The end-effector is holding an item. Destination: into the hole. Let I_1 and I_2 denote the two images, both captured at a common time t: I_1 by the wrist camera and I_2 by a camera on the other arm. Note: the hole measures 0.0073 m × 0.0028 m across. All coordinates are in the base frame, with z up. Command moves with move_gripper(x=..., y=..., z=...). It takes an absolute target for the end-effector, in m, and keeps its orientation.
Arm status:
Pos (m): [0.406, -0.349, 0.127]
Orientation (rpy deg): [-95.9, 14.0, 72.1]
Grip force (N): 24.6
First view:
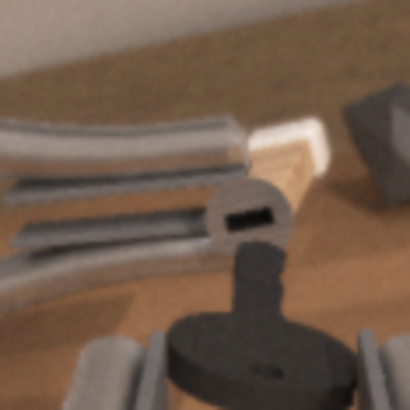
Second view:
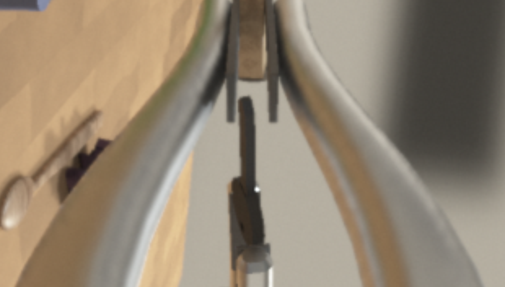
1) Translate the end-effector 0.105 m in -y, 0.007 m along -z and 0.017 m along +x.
move_gripper(x=0.423, y=-0.454, z=0.120)
